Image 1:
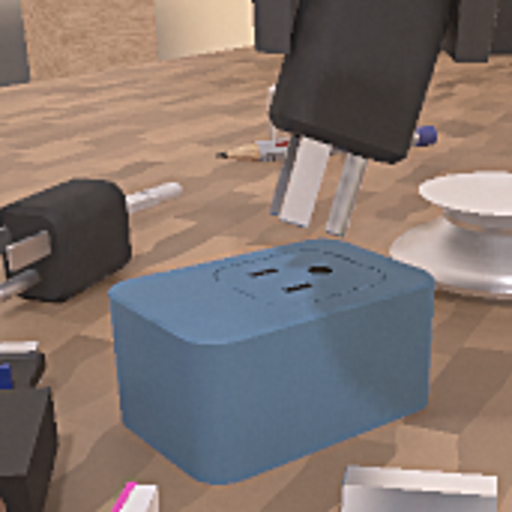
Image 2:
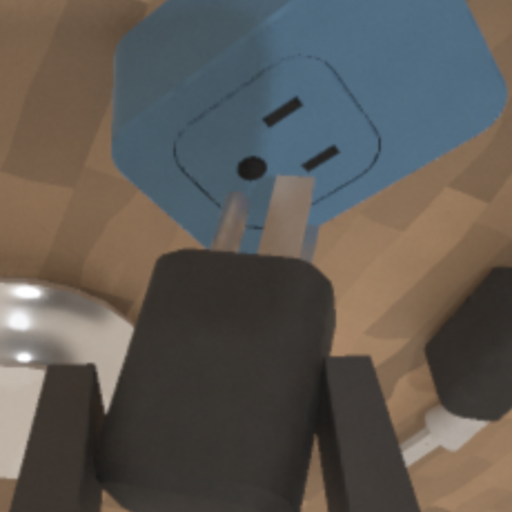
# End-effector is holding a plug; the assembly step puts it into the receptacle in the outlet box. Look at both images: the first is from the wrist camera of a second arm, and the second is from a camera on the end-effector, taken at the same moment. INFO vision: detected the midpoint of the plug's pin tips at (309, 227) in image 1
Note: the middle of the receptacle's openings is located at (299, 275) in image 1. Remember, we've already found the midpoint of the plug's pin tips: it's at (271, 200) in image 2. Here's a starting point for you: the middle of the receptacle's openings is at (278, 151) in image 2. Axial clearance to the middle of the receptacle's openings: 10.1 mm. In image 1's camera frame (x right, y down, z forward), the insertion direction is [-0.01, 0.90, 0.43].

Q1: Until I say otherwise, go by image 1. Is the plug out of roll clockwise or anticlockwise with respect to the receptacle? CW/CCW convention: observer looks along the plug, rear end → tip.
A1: Clockwise

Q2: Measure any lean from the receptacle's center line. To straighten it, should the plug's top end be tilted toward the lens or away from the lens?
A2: Toward the lens, 12 degrees.

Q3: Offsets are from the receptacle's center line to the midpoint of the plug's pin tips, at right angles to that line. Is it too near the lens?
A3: No

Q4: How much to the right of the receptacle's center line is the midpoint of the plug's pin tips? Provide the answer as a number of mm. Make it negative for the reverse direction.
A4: 2.3

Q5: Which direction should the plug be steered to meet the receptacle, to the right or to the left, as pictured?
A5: It should be steered to the left.

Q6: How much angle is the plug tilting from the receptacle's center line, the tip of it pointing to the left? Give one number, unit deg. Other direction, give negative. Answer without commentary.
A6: 17

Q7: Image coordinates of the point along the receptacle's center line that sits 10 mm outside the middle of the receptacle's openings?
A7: (298, 231)

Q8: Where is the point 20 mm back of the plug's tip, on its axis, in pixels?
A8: (336, 136)

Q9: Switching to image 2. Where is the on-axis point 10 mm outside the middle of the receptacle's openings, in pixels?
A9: (285, 187)

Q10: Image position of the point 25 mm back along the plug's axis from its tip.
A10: (240, 323)

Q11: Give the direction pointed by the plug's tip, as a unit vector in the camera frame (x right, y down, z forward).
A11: [0.22, -0.88, 0.42]

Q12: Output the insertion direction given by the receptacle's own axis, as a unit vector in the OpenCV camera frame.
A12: [-0.08, -0.79, 0.61]

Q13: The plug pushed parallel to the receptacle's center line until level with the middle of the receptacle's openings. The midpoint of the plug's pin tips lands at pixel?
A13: (265, 163)

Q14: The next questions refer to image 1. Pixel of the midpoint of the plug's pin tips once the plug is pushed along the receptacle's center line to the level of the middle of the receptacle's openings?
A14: (309, 271)

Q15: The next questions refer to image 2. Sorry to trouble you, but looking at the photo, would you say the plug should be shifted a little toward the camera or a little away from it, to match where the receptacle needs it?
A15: toward

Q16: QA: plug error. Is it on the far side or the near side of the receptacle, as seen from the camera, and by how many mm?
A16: Far side, 2.0 mm
